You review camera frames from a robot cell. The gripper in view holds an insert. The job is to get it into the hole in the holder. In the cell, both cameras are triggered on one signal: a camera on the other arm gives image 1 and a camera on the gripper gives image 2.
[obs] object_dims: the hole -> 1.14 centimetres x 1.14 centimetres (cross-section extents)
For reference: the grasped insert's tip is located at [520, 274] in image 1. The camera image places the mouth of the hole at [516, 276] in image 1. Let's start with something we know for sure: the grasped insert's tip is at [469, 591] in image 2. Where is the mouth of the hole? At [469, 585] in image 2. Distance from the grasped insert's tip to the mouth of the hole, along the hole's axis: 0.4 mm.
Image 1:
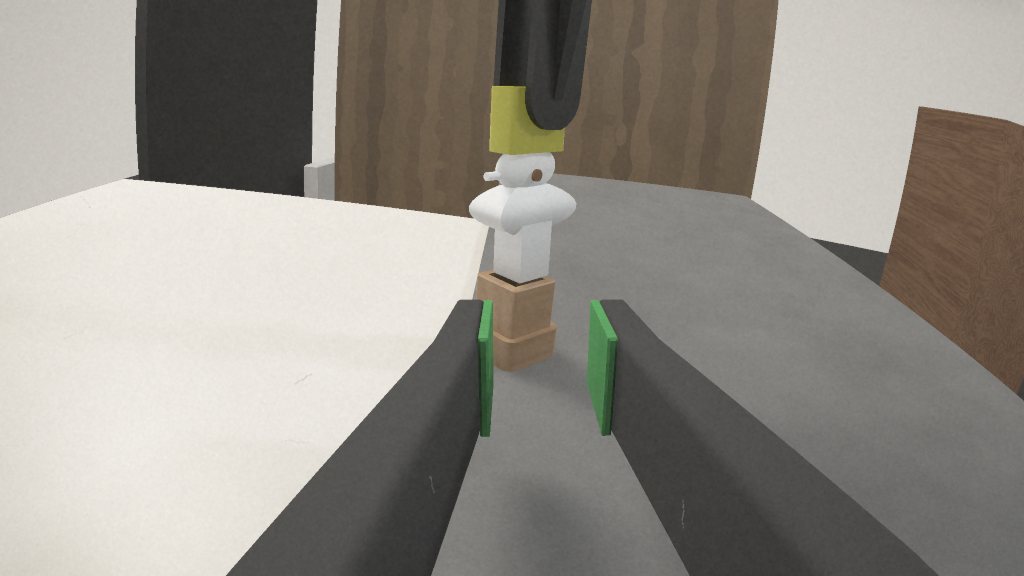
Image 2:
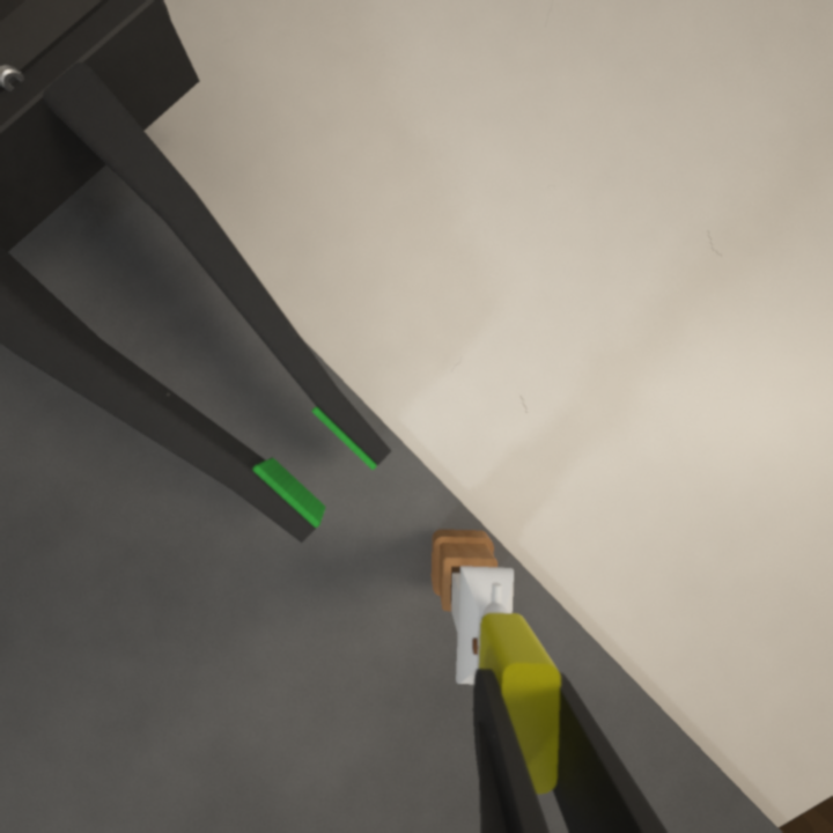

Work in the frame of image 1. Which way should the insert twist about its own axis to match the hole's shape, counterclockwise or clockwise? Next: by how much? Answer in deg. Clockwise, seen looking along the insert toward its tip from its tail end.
1° counterclockwise

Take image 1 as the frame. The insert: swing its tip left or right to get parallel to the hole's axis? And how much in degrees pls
2° left

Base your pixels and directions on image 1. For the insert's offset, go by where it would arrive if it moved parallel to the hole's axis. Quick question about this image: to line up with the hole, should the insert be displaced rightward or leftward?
It should be displaced leftward.

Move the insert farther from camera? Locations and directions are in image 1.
No
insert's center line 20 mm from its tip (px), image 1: [524, 205]
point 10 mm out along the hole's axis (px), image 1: [519, 242]
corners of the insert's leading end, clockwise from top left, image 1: [494, 272], [521, 265], [546, 275], [519, 283]
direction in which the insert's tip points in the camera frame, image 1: [-0.05, 0.93, 0.37]
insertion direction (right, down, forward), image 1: [-0.08, 0.93, 0.37]
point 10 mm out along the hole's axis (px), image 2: [475, 601]
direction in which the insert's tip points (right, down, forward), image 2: [-0.02, 0.01, 1.00]
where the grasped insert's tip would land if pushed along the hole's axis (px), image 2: [469, 590]
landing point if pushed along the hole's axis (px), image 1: [520, 275]

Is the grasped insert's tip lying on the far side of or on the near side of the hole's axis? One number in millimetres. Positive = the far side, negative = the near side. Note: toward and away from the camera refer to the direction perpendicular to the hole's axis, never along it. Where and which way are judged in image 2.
1.5

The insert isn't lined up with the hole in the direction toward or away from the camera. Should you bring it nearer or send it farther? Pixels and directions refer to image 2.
Nearer
